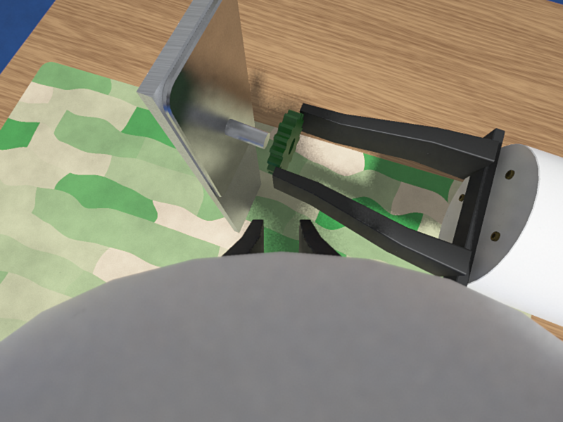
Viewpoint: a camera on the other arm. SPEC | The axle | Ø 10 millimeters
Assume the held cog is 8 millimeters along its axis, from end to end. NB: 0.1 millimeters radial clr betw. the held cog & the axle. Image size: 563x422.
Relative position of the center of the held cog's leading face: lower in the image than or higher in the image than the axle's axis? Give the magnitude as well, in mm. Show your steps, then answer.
Leading end at [279, 141], axle at [266, 141]
Gap along the axis ≈ 7.5 mm
Pushed straight on, it lands at [268, 137]
Its miss has a component of 3.7 px up in the image
Scale that way ≈ 1.72 px/mm
Offset = 3.7 / 1.72 = 2.2 mm
=> 2.2 mm higher
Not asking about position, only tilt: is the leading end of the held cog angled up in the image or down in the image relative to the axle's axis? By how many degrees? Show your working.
Leading end at [279, 141]
10 mm back along its center line: [295, 147]
If it were straight, that would be at [295, 147]
The difference has a component of 0.0 px down in the image
At about 1.73 px/mm, that's 0.0 / 1.73 = 0.0 mm
Its rear end leans asin(0.0 / 10) = 0° that way
=> 0 deg
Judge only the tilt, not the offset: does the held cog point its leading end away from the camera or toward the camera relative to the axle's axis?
away
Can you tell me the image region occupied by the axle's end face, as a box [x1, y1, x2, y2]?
[263, 132, 269, 149]
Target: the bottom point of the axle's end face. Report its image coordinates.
[263, 149]
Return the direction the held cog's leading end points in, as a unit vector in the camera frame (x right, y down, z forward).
[-0.92, -0.37, 0.12]
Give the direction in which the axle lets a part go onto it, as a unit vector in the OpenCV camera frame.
[-0.93, -0.36, 0.09]
